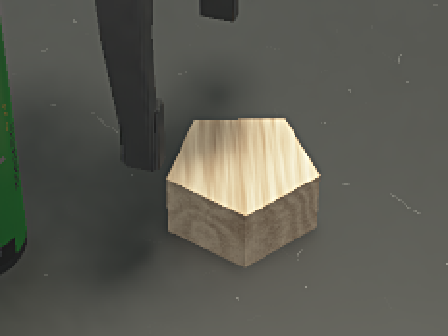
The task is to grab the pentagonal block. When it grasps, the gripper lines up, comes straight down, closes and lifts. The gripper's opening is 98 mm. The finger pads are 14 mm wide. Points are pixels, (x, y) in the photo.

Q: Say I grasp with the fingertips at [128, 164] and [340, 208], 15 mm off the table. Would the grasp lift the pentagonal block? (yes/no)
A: yes
